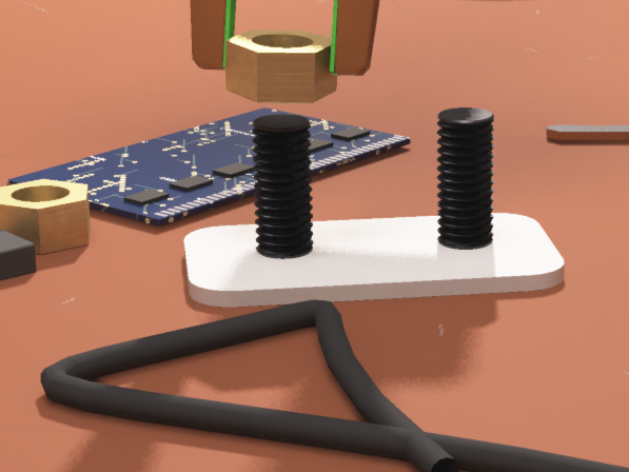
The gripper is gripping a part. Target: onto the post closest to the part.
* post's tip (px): (281, 120)
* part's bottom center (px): (281, 91)
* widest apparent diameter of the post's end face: 57 px
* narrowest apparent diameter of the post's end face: 14 px
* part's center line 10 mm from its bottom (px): (282, 42)
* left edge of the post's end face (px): (252, 121)
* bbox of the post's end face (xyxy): [252, 113, 309, 128]
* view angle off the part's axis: 76 degrees
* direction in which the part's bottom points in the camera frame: [-0.06, 0.94, 0.35]
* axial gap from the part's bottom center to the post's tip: 6.0 mm
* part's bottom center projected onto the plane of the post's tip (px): (282, 119)
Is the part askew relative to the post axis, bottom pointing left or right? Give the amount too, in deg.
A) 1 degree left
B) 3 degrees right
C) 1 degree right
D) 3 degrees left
D
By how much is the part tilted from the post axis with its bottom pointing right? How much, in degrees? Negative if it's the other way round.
-3
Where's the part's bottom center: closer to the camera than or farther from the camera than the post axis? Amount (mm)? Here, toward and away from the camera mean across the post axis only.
farther, 0.8 mm
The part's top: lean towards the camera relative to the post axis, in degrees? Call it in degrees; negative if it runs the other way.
1
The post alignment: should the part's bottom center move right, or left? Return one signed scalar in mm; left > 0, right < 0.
0.2
